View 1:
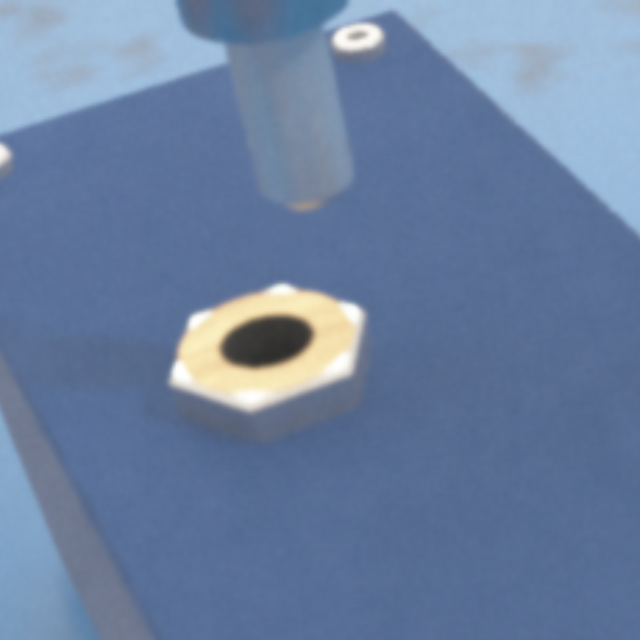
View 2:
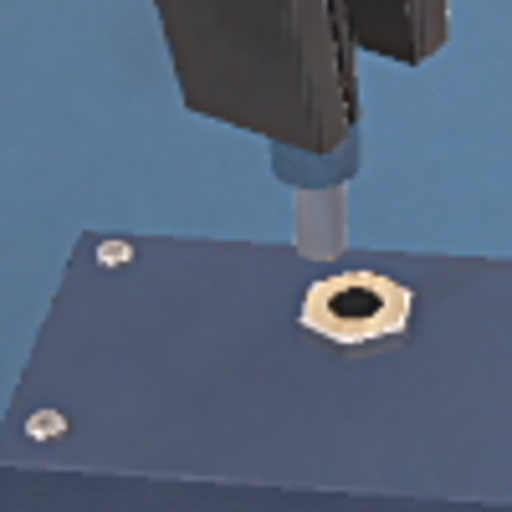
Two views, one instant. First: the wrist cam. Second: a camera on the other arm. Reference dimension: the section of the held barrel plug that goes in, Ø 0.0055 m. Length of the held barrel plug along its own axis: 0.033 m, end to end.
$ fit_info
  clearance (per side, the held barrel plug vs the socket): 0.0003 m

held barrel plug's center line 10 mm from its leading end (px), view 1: (270, 21)
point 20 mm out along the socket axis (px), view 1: (183, 24)
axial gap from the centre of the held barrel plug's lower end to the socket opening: 9.8 mm
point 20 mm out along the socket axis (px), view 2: (346, 149)
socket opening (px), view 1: (266, 341)
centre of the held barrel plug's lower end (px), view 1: (309, 192)
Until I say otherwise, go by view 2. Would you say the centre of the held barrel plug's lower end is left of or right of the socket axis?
left
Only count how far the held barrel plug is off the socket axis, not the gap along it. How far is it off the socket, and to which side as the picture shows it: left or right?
3.2 mm to the left
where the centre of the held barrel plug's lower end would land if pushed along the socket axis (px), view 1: (342, 337)
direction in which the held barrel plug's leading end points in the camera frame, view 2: [0.02, 0.72, 0.70]
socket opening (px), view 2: (355, 303)
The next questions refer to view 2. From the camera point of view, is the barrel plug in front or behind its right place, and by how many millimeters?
In front, 3.6 mm
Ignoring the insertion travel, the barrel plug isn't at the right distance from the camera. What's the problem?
It's too close to the camera.
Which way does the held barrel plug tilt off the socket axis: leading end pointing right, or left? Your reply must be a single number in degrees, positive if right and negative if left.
0
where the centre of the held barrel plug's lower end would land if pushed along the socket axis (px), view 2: (327, 325)
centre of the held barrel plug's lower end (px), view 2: (322, 251)
